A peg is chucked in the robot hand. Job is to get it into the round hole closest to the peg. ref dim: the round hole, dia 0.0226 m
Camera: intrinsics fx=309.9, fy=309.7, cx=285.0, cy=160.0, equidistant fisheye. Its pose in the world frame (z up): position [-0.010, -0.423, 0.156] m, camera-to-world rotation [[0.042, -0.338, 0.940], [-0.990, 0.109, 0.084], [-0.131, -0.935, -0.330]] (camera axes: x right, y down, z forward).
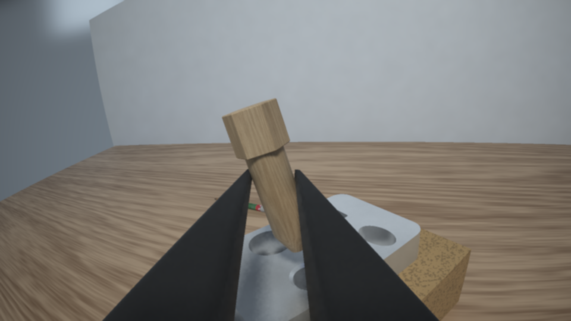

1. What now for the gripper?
Tilt the peg's back end 10 degrees to the right and 5 degrees toward the viewer, pivoting on its tip. Move the peg 5 mm to the right and 2 mm toward the viewer. Then push it straight in.
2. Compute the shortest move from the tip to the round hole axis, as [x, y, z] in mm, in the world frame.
[-1.9, -5.6, 0.0]
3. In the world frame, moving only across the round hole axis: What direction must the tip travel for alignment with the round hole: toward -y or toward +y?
-y
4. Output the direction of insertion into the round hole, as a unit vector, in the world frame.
[0.00, 0.00, -1.00]
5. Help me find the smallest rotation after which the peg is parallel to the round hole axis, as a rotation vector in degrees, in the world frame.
[11, -4, 0]
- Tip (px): (298, 247)
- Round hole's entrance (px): (311, 275)
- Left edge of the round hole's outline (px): (292, 277)
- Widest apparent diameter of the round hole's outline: 38 px
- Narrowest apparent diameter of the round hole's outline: 24 px
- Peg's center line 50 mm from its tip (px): (269, 166)
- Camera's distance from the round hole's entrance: 18.8 cm
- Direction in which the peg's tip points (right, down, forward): [0.31, 0.92, 0.23]
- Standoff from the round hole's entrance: 20 mm
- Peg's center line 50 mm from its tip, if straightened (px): (286, 165)
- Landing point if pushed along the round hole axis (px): (301, 273)
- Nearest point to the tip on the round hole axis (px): (308, 248)
